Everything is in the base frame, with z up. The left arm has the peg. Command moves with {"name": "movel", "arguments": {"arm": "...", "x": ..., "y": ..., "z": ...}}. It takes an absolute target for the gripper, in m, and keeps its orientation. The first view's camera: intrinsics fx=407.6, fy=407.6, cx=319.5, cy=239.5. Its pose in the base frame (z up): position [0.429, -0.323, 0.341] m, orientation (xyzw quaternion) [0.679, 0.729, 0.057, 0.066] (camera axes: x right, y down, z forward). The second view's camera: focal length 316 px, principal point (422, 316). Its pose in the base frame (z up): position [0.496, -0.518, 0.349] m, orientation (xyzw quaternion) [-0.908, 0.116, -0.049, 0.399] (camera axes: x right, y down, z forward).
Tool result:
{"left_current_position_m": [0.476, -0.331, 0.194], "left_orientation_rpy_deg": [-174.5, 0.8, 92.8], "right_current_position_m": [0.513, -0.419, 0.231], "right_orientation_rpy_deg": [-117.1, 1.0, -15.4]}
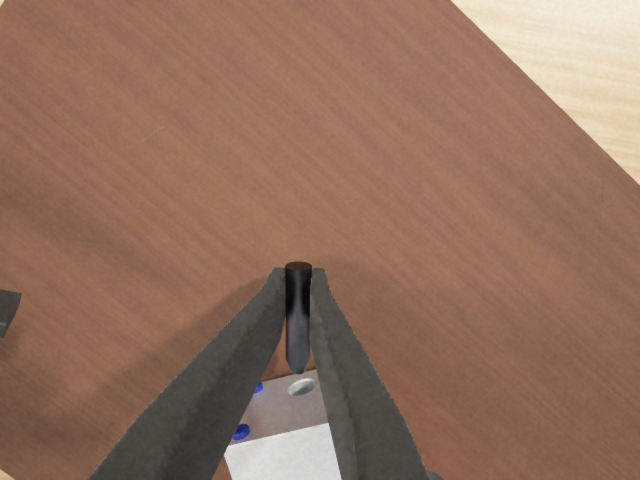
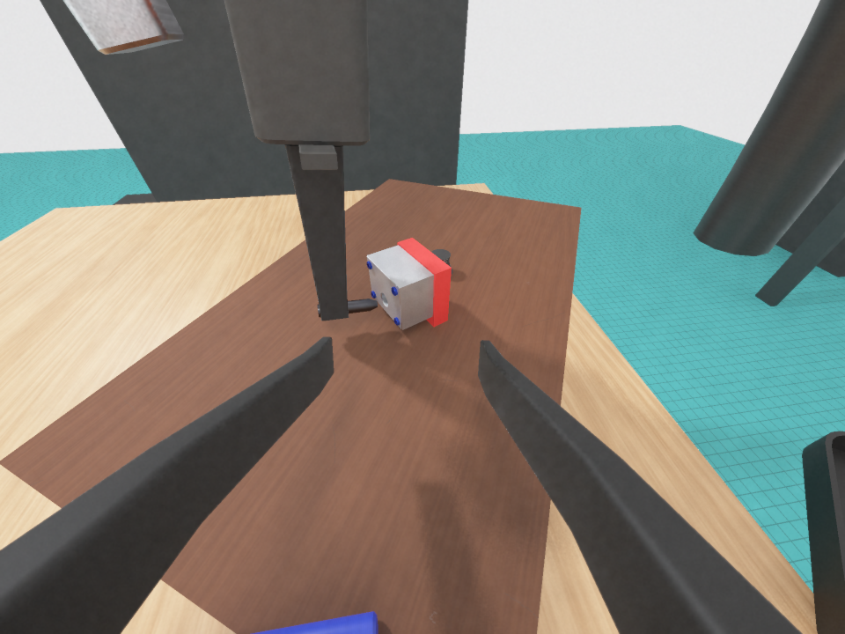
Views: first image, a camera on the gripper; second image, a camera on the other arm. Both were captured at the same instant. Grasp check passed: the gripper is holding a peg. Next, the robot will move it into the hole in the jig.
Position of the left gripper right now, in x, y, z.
[0.476, -0.331, 0.194]
